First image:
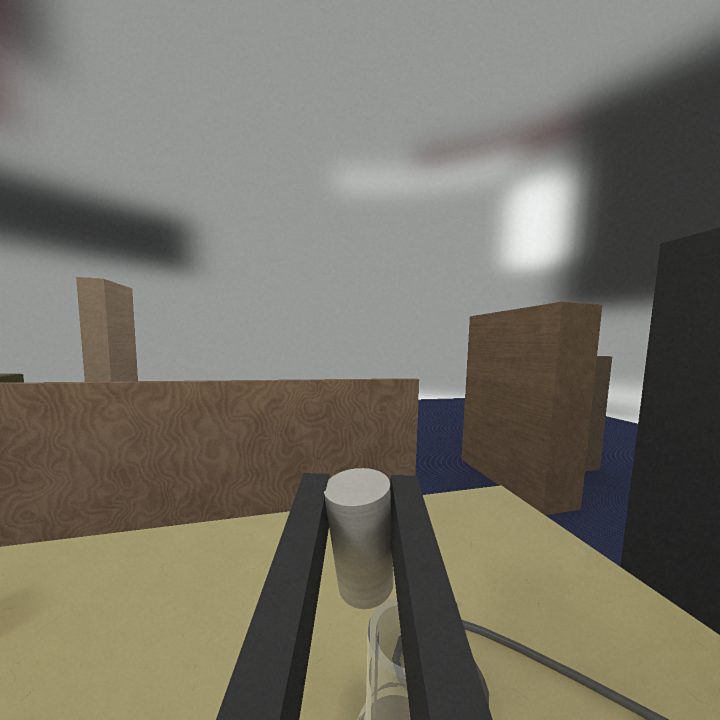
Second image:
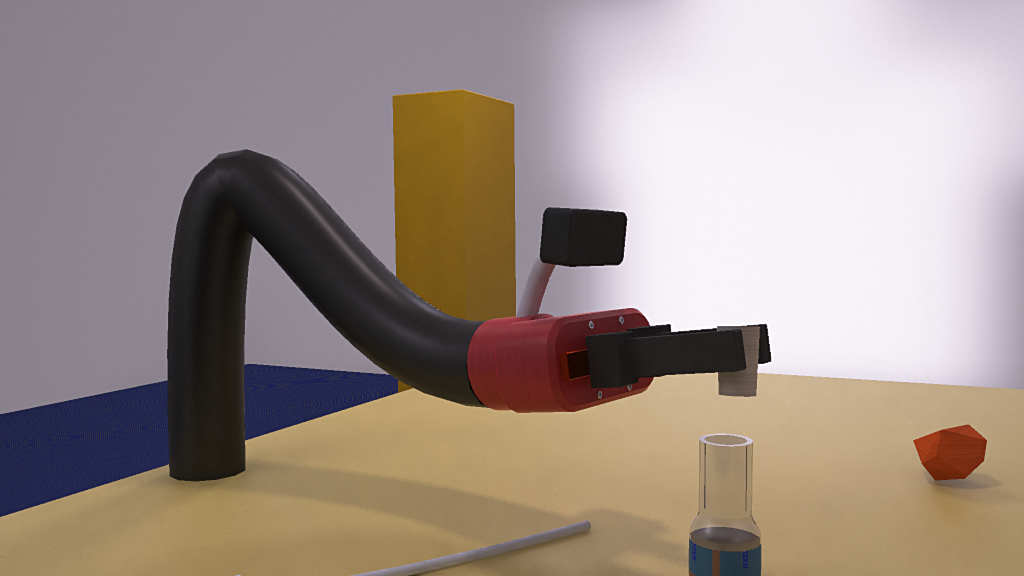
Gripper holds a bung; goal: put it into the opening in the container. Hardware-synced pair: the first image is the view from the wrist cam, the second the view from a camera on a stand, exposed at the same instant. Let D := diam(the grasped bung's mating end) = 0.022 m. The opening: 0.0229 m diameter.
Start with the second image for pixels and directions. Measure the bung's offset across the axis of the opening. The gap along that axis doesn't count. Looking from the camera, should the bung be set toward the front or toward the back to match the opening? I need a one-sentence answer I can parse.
It should be set toward the front.

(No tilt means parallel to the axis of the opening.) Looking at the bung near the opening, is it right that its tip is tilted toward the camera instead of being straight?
Yes

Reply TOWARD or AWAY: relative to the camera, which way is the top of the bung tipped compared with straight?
AWAY

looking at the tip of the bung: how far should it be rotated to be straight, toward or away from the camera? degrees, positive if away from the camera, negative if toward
+6.5°

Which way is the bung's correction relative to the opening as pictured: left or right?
Left
